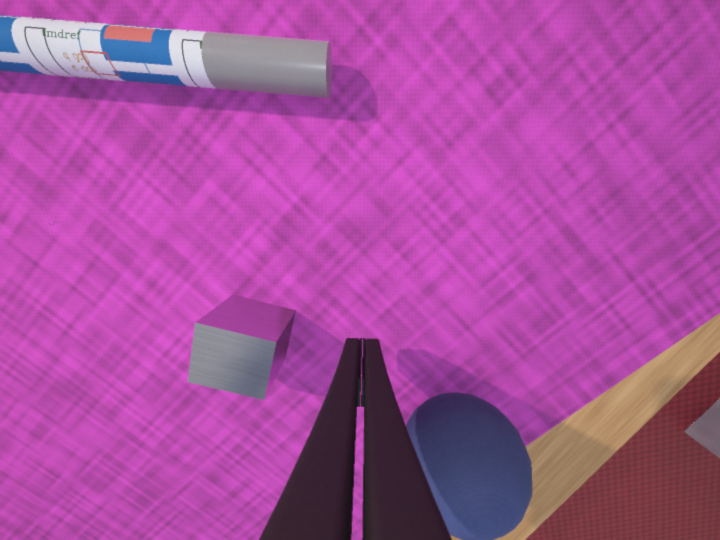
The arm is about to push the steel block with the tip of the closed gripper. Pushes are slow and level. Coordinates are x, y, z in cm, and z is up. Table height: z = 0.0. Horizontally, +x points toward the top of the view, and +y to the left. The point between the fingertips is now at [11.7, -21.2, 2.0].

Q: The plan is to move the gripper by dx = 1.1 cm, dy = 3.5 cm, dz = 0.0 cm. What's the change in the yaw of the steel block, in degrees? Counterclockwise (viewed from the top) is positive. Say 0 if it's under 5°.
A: 22

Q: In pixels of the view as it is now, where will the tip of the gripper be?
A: [272, 322]

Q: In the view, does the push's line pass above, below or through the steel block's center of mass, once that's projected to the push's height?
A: Above it

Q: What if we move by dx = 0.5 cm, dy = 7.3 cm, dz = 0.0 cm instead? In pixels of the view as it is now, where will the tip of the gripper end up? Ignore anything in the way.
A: [178, 336]

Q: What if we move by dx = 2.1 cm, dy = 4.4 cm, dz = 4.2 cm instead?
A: [172, 358]
